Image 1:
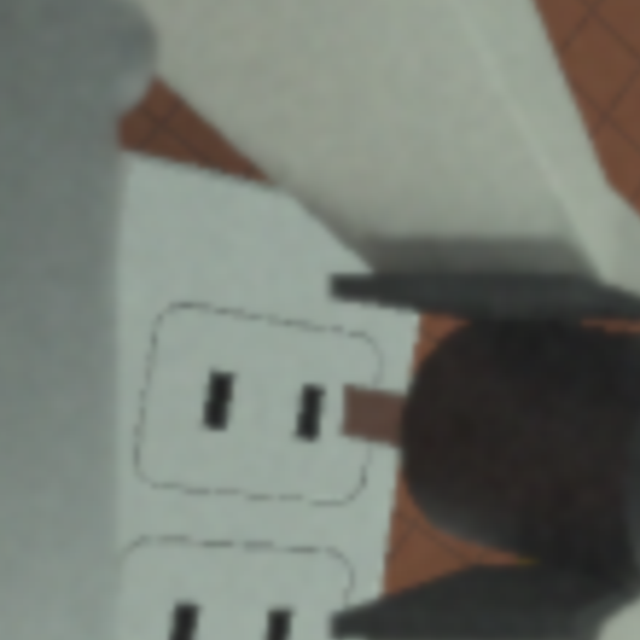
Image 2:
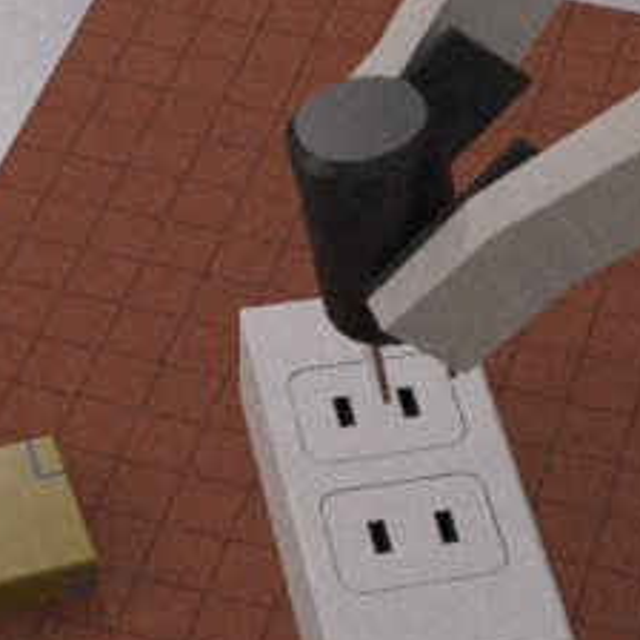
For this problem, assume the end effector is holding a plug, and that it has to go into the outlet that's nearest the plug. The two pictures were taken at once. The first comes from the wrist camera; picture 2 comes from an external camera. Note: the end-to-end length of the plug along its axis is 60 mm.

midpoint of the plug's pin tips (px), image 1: (394, 408)
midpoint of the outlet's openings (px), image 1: (265, 406)
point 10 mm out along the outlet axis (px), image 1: (292, 407)
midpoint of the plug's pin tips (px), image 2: (415, 381)
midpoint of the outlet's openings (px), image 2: (413, 531)
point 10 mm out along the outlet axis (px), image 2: (414, 495)
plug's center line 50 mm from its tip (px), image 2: (369, 162)
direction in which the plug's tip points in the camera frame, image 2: [0.16, 0.77, 0.62]
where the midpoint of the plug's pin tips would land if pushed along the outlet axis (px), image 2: (408, 532)
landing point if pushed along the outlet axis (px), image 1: (271, 407)
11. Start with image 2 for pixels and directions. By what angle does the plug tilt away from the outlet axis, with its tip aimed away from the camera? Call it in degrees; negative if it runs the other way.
-3
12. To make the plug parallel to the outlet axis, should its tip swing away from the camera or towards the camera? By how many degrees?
away, 3 degrees
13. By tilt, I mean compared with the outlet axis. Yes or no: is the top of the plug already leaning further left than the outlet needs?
yes
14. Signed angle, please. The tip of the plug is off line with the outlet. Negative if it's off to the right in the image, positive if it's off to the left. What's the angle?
-11°
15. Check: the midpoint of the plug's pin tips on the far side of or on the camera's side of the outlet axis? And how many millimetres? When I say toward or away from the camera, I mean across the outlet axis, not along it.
0 mm
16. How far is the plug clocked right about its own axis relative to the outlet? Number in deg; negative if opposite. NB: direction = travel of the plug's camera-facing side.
8
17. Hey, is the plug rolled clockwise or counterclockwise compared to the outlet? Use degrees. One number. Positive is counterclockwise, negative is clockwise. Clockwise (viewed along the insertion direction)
8
